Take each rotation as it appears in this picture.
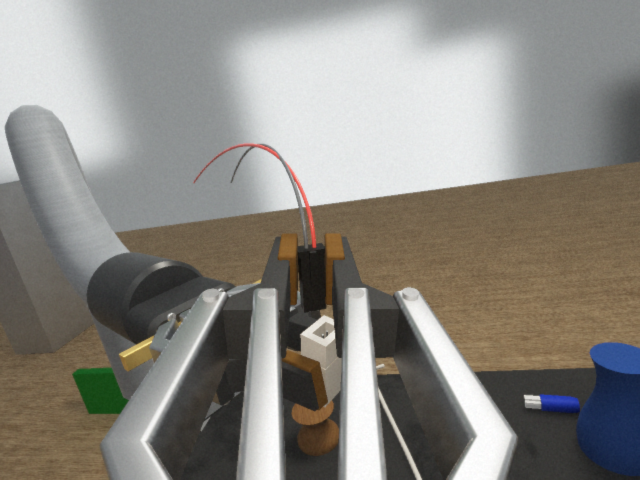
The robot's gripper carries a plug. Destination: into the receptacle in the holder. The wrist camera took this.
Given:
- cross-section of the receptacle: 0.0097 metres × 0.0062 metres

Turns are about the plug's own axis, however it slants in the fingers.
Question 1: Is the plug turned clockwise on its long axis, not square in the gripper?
no
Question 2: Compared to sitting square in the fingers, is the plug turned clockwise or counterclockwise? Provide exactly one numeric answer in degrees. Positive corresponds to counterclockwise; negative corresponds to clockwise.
15
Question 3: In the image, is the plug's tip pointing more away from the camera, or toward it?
away
